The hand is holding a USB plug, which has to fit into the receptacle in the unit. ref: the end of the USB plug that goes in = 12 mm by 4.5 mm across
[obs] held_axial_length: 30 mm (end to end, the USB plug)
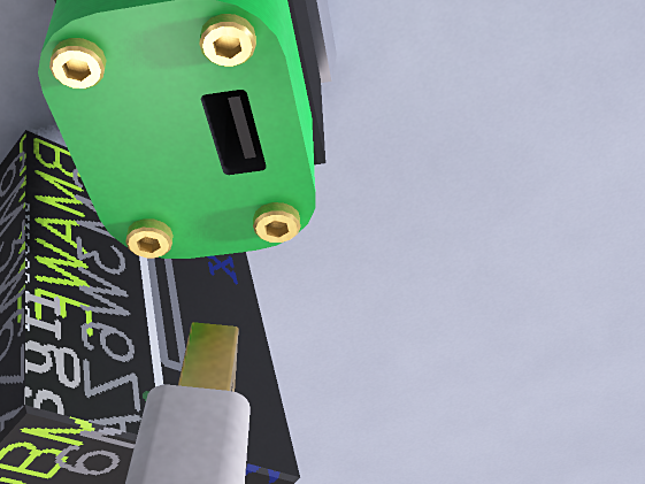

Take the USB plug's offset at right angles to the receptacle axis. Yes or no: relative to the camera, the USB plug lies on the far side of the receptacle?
Yes
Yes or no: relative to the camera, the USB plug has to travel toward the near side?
Yes
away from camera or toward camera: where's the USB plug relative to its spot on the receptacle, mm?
away from camera, 5 mm
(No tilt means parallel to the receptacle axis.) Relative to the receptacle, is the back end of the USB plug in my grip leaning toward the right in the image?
No
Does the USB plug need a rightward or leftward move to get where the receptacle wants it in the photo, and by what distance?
Rightward, 1 mm
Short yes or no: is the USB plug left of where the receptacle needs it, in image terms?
Yes
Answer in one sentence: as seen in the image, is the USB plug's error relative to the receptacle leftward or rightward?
Its error is leftward.
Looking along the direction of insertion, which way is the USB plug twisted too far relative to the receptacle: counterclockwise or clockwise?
clockwise
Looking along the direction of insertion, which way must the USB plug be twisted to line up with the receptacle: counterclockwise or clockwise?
counterclockwise
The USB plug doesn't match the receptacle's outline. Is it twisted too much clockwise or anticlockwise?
clockwise
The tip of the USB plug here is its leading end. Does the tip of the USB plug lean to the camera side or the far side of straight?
It leans to the far side, by 15°.
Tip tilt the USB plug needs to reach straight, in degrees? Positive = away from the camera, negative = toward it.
-15°
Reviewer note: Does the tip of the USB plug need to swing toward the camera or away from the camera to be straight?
The tip needs to swing 15° toward the camera.
